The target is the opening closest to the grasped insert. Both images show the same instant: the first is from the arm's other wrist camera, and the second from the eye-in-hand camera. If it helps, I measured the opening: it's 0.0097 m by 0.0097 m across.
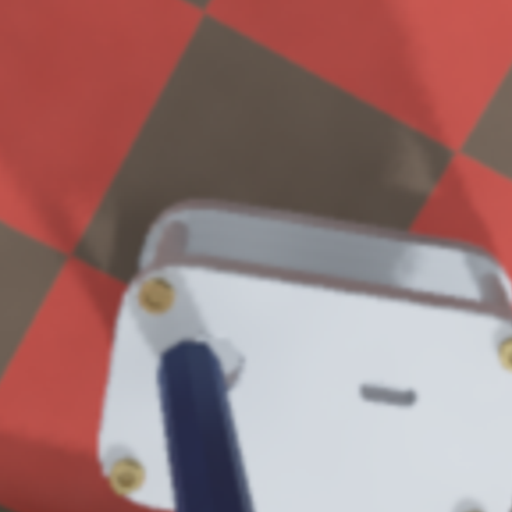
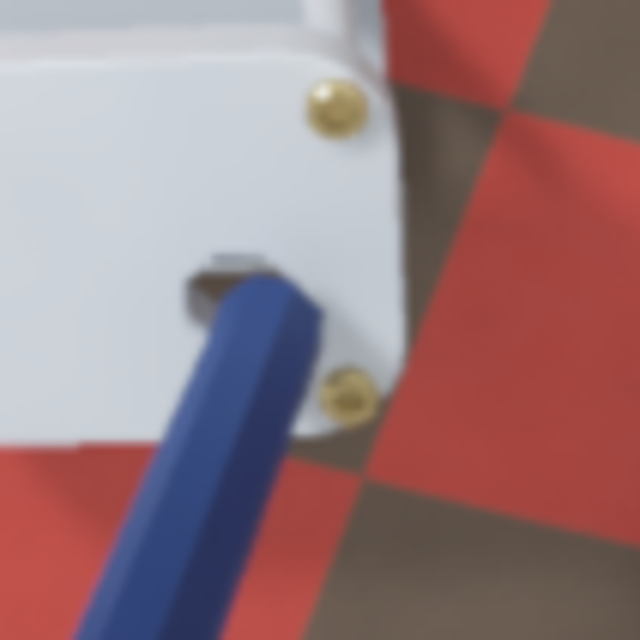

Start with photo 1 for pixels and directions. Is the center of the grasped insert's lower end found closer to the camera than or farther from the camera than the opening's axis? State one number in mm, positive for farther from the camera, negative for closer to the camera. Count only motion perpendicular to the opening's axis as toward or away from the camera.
-1
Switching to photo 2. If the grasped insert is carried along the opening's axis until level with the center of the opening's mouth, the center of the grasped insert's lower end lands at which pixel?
[274, 306]
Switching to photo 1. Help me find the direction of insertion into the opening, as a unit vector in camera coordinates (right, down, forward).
[-0.03, -0.23, 0.97]
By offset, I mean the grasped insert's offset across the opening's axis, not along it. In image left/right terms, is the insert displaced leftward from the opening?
Yes
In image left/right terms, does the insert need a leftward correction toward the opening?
No
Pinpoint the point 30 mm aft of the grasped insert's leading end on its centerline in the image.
[211, 491]
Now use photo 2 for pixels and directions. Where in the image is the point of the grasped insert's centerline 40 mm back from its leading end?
[161, 606]
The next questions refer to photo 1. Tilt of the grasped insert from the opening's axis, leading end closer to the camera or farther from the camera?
Closer
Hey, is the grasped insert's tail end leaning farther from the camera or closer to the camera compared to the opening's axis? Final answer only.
Farther
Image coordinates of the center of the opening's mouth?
[209, 366]
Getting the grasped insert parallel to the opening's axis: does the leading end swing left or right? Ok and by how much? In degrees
Right, 13 deg
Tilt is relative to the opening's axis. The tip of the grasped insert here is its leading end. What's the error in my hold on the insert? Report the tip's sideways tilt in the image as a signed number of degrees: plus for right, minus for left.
-13°
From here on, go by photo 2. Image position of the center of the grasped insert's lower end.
[274, 320]
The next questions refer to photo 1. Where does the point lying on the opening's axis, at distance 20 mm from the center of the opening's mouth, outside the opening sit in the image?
[197, 429]
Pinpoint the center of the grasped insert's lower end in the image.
[188, 365]
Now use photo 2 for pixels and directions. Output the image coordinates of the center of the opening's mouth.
[238, 302]
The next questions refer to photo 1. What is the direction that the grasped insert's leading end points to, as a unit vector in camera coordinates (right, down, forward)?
[-0.22, -0.35, 0.91]
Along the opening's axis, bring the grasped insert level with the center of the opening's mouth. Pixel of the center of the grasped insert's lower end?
[189, 359]
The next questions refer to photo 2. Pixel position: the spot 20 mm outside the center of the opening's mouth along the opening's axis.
[237, 446]
